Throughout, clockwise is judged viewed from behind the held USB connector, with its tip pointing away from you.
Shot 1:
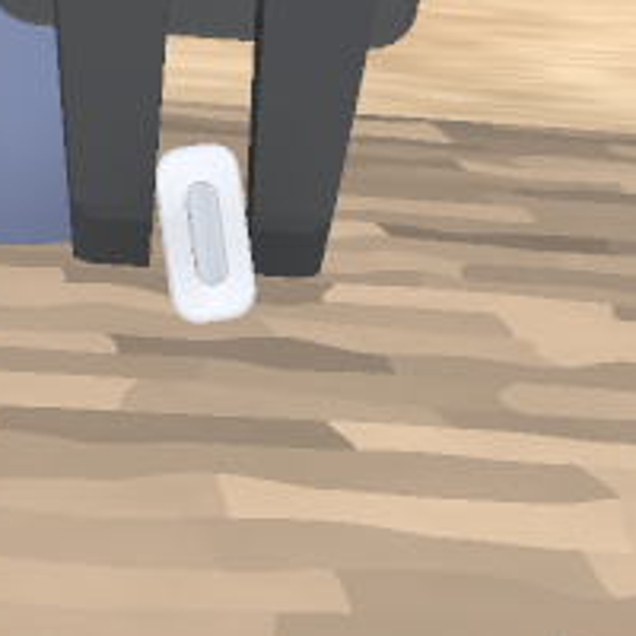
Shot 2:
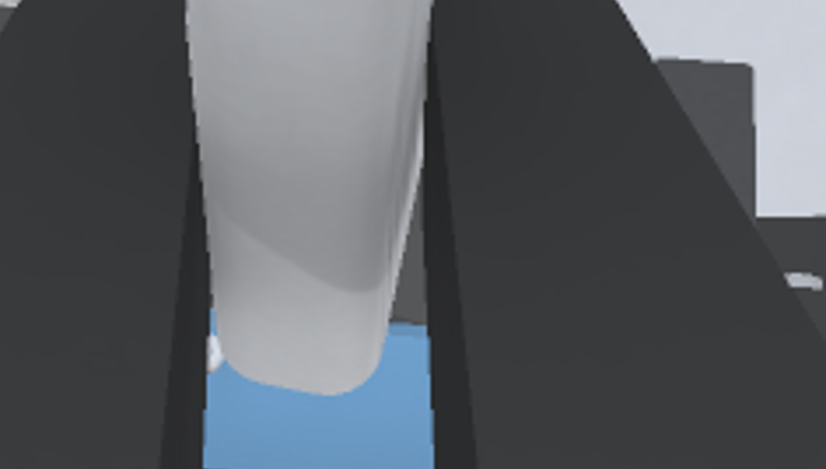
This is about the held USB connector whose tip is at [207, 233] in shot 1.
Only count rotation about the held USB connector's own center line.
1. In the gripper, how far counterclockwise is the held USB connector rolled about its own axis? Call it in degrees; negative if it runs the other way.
-12
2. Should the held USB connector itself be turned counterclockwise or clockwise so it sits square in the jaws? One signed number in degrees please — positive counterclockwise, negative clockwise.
12
